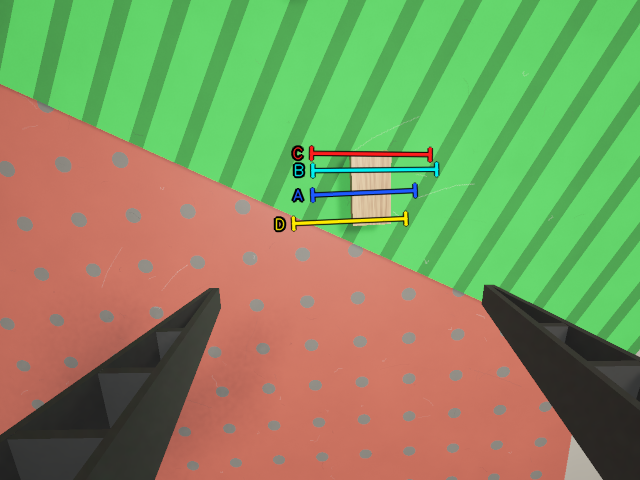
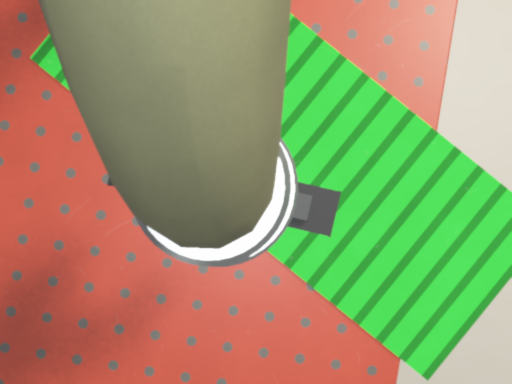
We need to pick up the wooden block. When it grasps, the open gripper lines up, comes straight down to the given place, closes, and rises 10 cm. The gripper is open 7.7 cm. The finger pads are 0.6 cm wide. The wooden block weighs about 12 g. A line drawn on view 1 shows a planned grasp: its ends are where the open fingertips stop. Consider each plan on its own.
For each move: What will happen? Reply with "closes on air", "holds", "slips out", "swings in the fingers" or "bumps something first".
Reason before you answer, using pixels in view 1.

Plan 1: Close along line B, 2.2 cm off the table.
Open fingertips: (312, 170) and (436, 169)
Way in: clear.
Between the pads: nothing. They close 0.5 cm short of it.
Answer: closes on air

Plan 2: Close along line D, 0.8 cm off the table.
Open fingertips: (293, 223) and (405, 218)
Way in: clear.
The fingers overlap it by 0.9 cm from their tips.
They meet a corner or a slope.
That's too steep for friction to hold.
Answer: slips out
